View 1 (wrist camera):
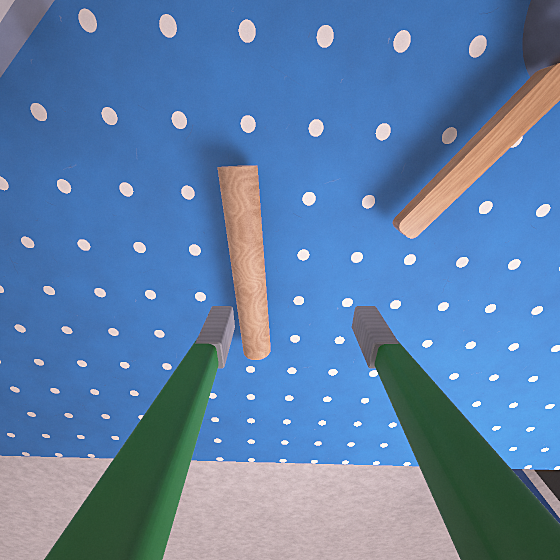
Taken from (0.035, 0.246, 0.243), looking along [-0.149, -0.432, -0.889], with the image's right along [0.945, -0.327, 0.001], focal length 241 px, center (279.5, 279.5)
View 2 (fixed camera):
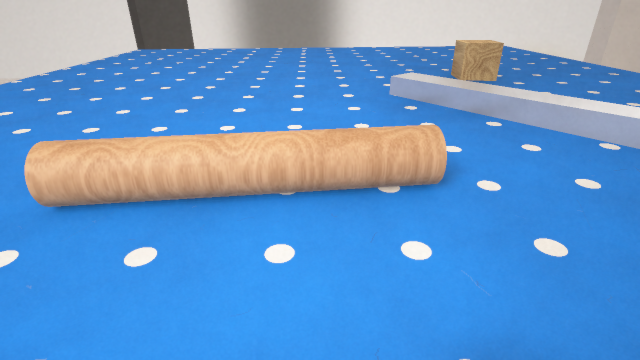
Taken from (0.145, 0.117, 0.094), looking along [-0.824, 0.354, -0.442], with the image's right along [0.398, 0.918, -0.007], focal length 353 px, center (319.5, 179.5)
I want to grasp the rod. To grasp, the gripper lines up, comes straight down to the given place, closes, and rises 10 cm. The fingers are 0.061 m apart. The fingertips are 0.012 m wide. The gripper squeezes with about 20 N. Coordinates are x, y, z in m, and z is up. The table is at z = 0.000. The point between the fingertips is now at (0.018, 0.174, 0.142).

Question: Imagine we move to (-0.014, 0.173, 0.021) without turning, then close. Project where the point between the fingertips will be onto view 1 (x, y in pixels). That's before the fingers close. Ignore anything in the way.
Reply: (256, 253)

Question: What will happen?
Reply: It's held firmly, and lifts cleanly.

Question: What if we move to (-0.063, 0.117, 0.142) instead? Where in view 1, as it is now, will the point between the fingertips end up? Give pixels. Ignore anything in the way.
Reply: (204, 416)

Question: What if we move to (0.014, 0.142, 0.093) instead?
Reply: (298, 312)
